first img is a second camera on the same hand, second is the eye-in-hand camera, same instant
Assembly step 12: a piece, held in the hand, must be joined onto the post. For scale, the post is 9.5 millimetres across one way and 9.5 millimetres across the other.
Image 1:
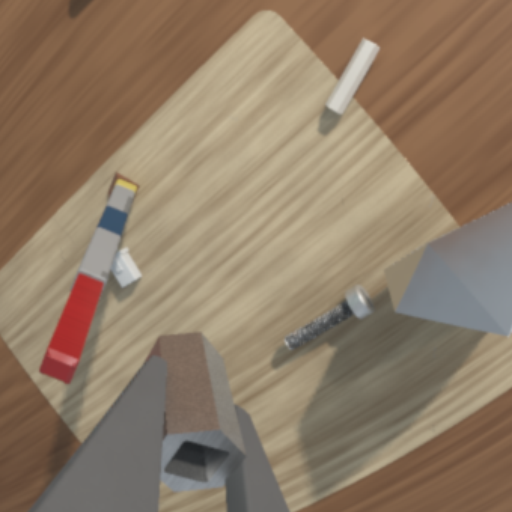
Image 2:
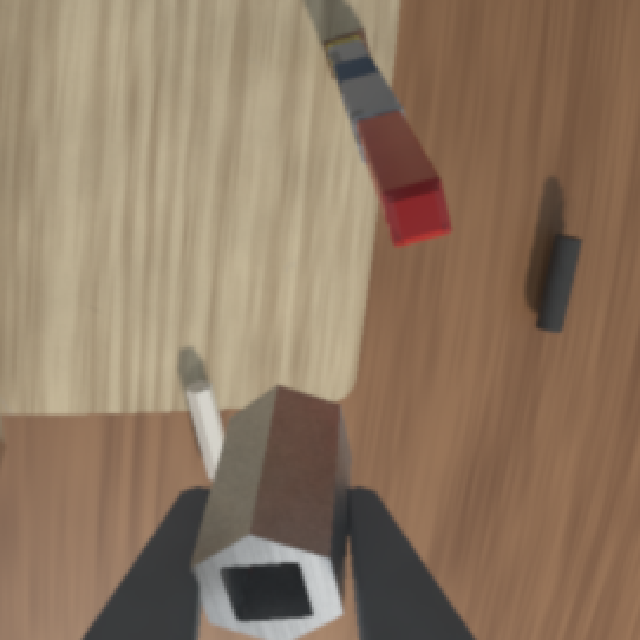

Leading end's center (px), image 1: (182, 361)
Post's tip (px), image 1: (57, 369)
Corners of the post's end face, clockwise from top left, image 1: (48, 354), (75, 364), (66, 384), (40, 374)
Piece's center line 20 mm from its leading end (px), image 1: (189, 416)
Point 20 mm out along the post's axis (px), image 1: (40, 415)
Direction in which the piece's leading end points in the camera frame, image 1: [-0.10, -0.27, 0.96]
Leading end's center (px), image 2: (291, 436)
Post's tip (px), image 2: (418, 216)
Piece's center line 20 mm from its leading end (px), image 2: (278, 521)
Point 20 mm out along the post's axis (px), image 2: (440, 265)
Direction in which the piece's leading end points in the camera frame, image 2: [0.10, -0.27, 0.96]
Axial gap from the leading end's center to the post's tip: 0.012 m
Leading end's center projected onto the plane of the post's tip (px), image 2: (290, 397)
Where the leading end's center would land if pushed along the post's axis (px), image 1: (183, 335)

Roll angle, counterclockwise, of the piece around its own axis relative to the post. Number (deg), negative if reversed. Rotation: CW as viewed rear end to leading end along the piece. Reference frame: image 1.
-3

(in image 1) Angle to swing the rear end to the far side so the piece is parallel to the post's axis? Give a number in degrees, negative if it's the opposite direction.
0

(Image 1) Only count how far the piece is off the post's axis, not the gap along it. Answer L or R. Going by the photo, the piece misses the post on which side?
R

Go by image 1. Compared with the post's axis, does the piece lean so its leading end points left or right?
Left

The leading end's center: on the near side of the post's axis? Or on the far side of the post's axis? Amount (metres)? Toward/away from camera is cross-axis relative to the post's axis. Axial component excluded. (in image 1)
0.020 m to the near side

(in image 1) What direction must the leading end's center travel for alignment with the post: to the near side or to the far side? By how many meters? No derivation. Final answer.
0.020 m to the far side

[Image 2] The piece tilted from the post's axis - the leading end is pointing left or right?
Right
